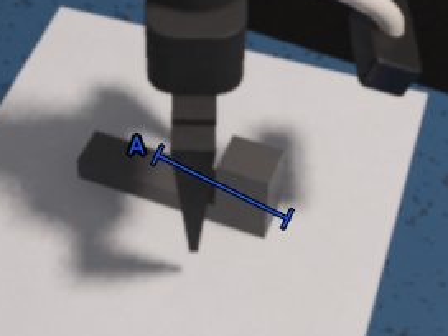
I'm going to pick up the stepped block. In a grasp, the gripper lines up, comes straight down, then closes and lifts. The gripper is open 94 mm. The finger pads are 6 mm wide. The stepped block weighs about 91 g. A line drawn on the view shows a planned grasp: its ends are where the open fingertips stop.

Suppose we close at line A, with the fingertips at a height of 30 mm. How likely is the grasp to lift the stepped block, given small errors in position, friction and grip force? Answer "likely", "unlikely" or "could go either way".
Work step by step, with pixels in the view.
Open fingertips: [157, 155] and [287, 218]
Way in: clear.
The fingers overlap it by 26 mm from their tips.
Width at the pads: 34 mm
Once gripped, the pads press on it head-on.
Weight: about 91 g
Center of mass: [202, 181], 36 mm horizontally from the middle of where it's gripped
The pads can hold that.
Answer: likely
